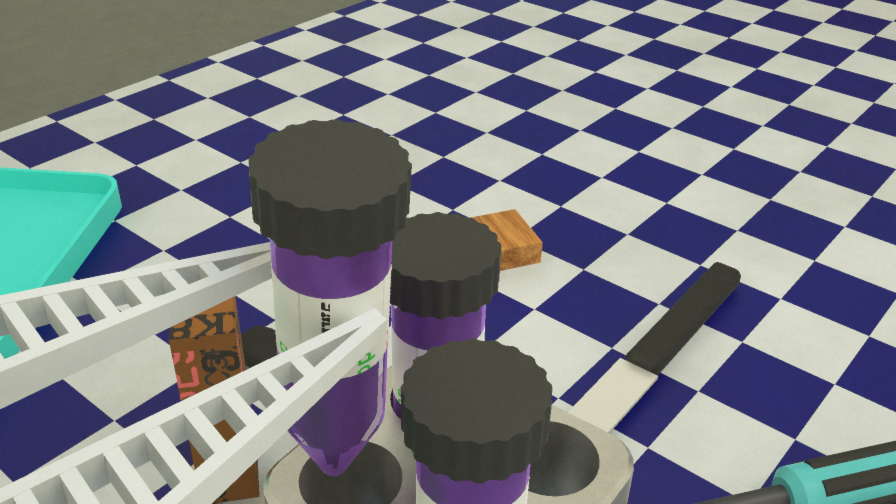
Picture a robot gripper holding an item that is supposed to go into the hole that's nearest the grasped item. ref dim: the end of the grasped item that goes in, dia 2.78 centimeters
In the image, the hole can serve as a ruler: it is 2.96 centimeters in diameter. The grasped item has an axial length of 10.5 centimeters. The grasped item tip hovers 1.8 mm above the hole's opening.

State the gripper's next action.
Tilt the item's tail end 2° left and 5° away from the camera, pivoting on its tip. Move the item 5 mm right and 3 mm towards the camera. Then push it straight in.
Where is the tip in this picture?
(333, 466)
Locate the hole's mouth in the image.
(350, 478)
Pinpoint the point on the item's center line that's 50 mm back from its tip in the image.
(332, 343)
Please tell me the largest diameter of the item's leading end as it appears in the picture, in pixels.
24 px
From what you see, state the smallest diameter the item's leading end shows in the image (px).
20 px
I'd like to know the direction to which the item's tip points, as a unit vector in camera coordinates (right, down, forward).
[-0.07, 0.77, 0.64]
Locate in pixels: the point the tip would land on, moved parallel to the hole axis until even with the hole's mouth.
(334, 470)
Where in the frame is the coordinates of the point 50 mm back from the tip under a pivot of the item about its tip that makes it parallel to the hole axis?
(323, 331)
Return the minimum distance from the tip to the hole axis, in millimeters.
6 mm
